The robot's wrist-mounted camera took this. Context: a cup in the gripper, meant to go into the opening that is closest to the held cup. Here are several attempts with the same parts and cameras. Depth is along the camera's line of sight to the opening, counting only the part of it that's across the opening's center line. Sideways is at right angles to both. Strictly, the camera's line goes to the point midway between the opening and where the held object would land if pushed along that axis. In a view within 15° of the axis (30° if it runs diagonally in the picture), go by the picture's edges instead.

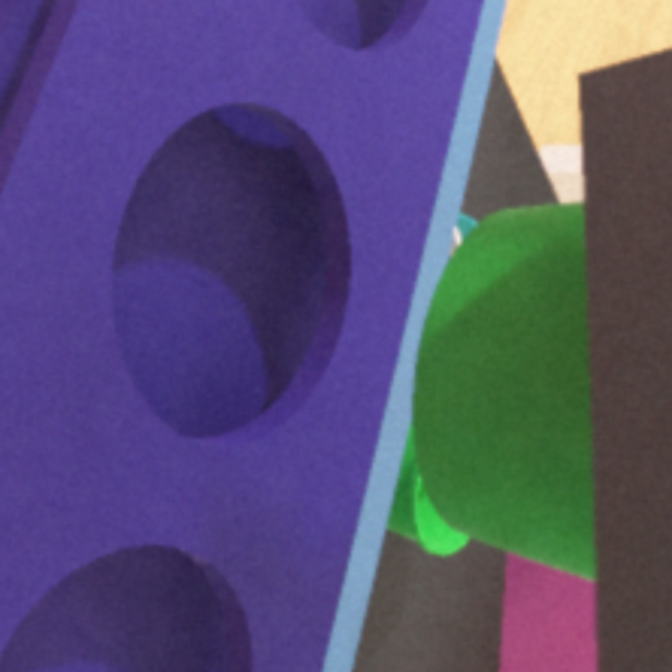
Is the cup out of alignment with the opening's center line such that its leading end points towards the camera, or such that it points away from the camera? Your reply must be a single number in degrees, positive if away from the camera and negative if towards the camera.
0.0

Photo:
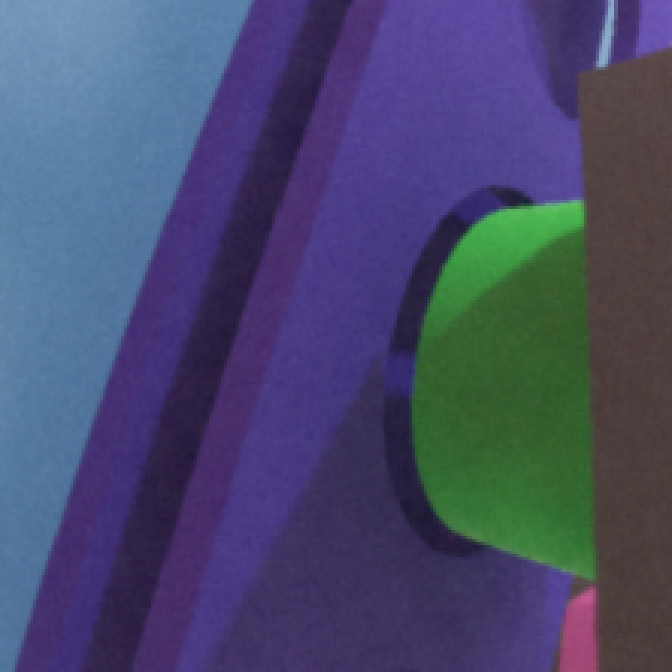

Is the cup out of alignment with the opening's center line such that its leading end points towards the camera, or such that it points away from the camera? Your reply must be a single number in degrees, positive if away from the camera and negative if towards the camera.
0.0

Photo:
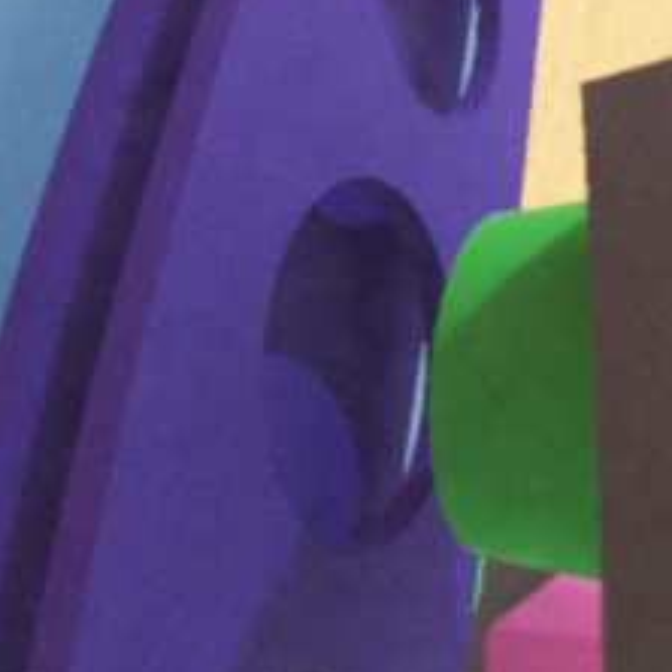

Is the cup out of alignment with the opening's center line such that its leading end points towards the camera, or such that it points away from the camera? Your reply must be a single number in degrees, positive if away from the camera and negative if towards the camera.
-1.6

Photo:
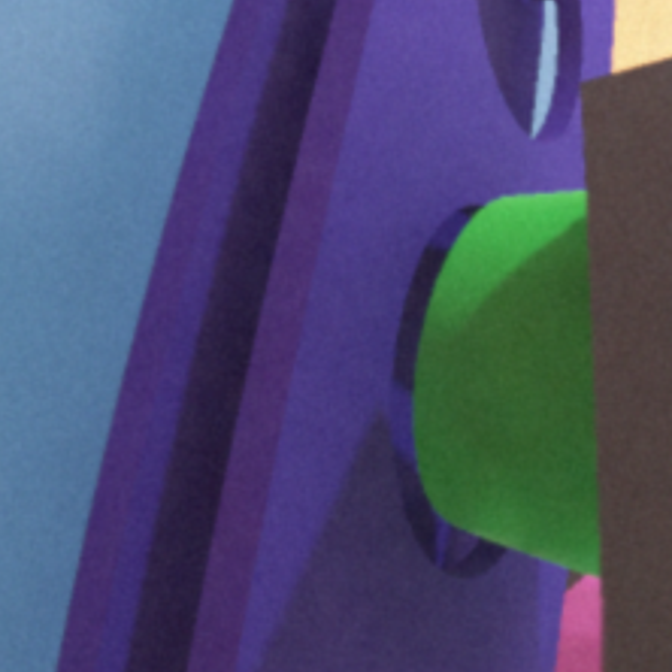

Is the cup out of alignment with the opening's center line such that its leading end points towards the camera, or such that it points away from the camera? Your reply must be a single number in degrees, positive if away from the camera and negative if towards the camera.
1.7

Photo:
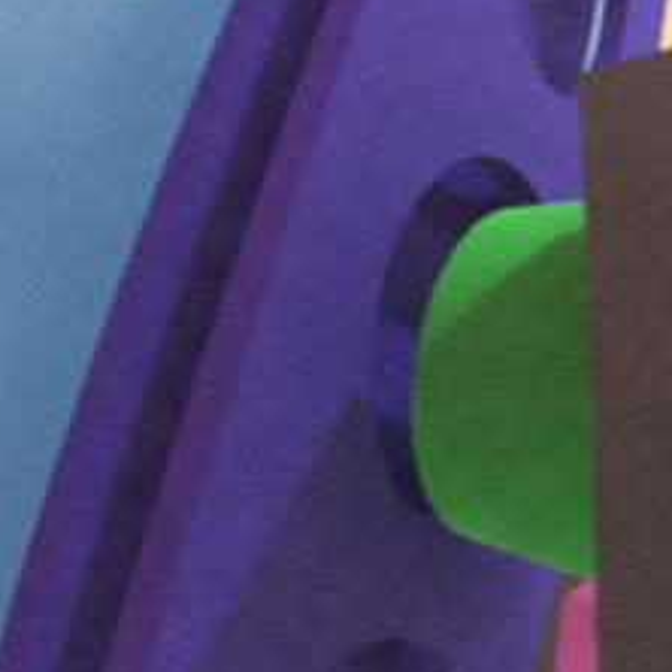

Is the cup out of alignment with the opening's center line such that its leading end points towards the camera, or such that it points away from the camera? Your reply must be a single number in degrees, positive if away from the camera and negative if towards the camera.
0.0

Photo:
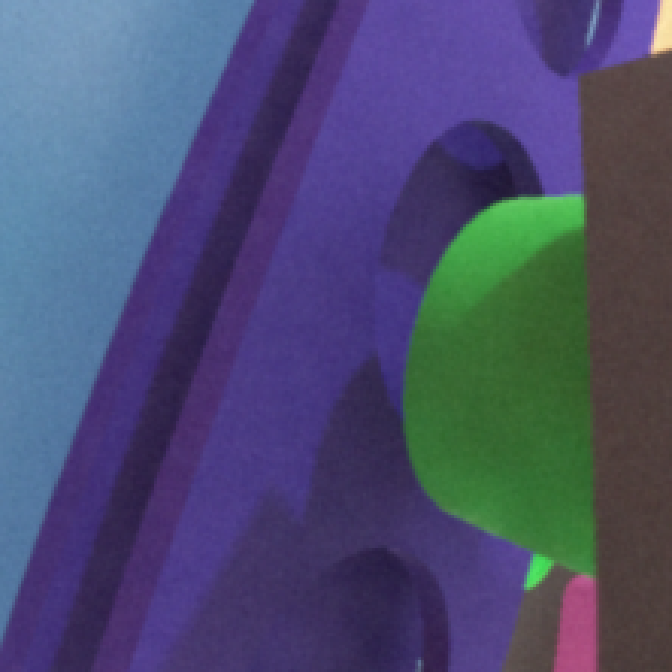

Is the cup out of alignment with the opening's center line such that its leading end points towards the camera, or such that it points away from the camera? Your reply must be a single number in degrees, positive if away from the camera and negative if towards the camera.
3.1

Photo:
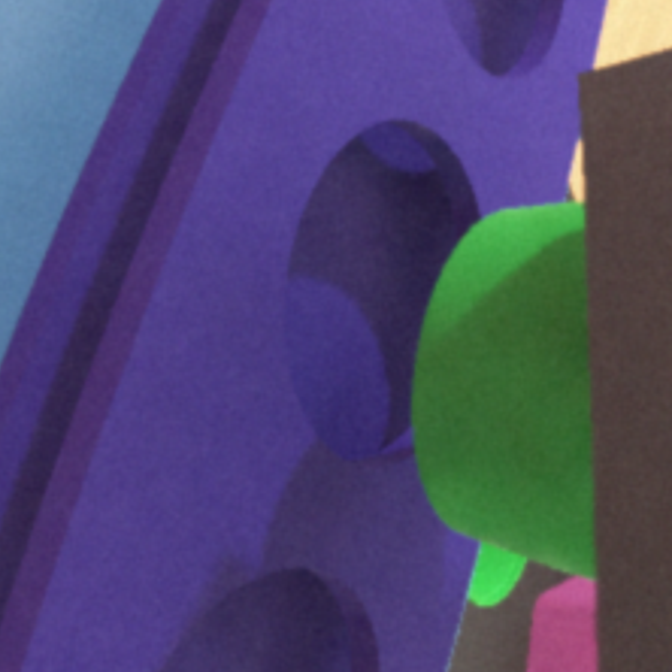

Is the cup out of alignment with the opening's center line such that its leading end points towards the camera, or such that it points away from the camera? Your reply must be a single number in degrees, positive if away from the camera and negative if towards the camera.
0.0

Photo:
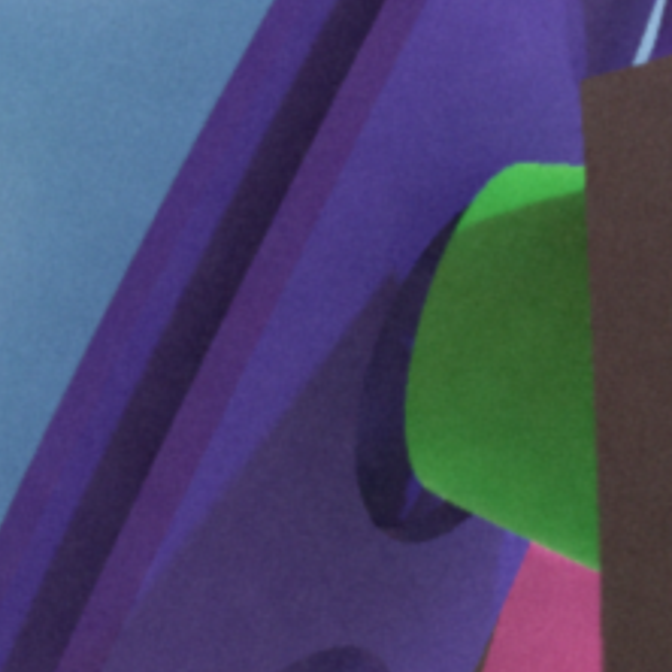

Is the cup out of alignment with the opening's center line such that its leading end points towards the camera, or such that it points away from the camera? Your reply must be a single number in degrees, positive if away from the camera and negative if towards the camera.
-6.2
